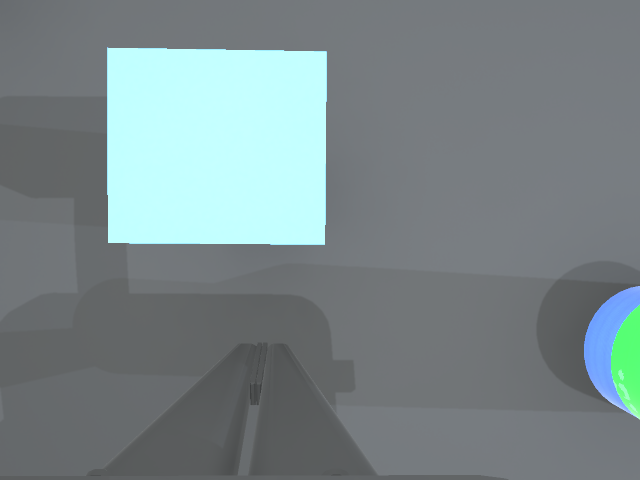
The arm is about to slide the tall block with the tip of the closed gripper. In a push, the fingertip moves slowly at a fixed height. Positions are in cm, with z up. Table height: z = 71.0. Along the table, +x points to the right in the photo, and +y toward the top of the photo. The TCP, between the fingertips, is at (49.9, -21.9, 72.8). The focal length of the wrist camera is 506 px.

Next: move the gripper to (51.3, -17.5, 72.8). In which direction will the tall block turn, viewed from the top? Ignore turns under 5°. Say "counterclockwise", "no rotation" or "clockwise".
counterclockwise

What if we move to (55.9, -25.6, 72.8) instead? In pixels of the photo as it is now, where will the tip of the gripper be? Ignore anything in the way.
(468, 475)

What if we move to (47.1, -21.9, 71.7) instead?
(174, 343)
